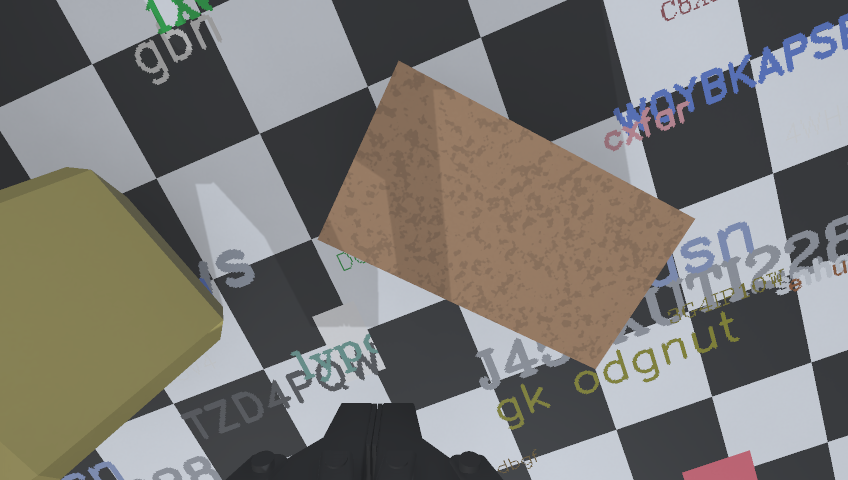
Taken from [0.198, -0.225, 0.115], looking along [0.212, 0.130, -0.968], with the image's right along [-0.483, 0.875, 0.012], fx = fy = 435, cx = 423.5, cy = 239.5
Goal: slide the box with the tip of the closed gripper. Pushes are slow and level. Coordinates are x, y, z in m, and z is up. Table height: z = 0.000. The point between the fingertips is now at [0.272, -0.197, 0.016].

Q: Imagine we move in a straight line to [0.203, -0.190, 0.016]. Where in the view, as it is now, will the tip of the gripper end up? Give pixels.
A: [539, 220]

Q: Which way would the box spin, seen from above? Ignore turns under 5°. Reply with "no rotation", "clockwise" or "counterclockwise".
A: counterclockwise
